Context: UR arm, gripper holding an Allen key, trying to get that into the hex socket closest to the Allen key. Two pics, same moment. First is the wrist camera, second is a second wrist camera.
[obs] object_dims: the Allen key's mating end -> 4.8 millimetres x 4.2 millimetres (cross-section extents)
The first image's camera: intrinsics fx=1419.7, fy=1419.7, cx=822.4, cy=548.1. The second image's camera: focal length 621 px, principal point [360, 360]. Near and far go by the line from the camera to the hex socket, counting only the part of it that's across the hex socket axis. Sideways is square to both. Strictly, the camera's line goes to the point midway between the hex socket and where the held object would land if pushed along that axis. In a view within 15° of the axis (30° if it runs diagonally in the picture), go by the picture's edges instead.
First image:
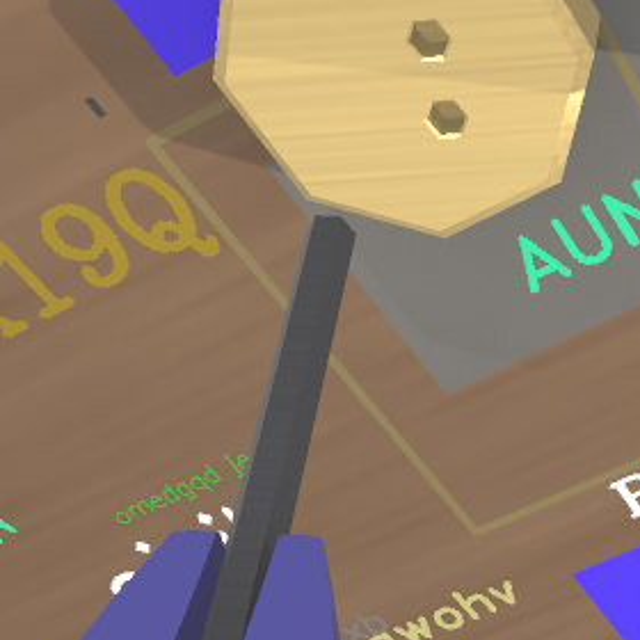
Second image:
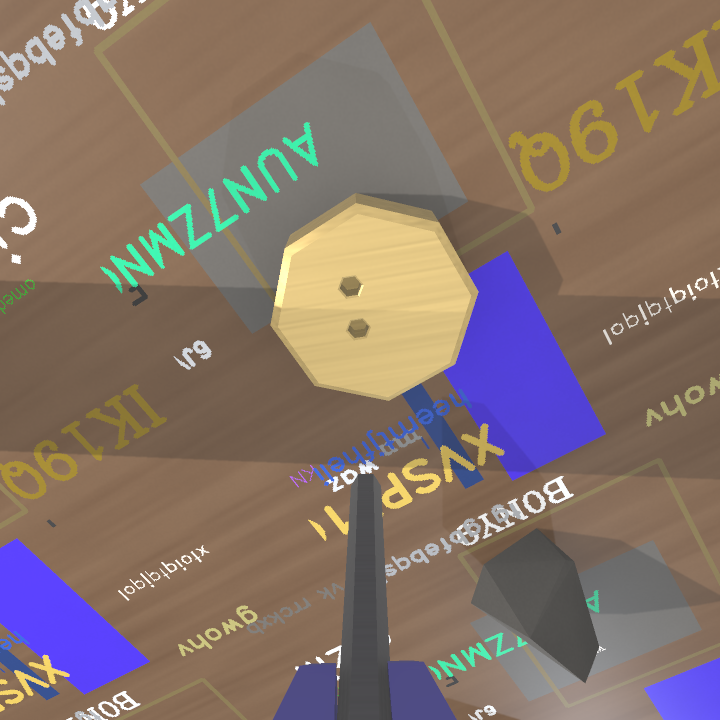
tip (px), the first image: [331, 230]
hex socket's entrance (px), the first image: [428, 40]
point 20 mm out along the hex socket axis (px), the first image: [404, 101]
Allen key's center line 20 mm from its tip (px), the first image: [298, 371]
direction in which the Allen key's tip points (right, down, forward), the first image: [-0.06, -0.78, 0.63]
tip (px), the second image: [365, 485]
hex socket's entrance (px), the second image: [358, 329]
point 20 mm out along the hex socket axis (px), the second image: [359, 362]
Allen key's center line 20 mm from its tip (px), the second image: [365, 551]
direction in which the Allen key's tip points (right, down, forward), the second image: [0.01, -0.23, 0.97]
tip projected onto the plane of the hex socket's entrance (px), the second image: [361, 341]
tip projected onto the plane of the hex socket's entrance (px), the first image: [422, 15]
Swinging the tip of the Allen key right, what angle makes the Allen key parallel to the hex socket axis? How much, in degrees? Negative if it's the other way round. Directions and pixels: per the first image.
5
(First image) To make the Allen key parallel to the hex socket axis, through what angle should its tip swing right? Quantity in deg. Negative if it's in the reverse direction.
5
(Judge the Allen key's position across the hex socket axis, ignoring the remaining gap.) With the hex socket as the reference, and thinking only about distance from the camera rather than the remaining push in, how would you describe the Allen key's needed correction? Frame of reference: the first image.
Further from the camera
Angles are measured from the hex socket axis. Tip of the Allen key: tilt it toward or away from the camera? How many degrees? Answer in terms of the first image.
Away, 9°
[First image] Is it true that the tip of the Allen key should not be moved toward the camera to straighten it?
Yes
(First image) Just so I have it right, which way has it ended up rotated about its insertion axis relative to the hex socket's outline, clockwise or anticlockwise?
Clockwise
